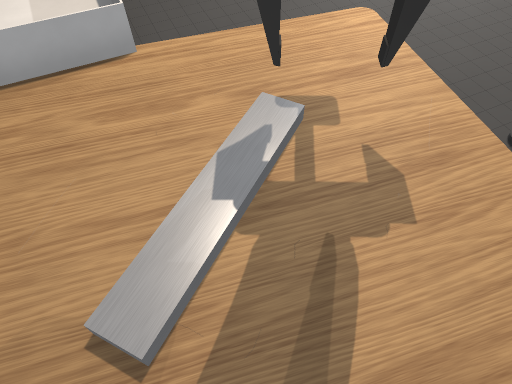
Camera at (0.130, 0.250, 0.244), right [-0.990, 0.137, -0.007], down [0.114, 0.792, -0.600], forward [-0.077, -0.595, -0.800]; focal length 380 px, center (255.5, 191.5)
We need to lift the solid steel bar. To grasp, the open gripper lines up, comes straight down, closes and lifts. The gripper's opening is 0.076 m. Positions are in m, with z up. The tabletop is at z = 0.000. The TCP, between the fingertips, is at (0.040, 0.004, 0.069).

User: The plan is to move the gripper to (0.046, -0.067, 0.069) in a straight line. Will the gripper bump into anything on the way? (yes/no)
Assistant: no
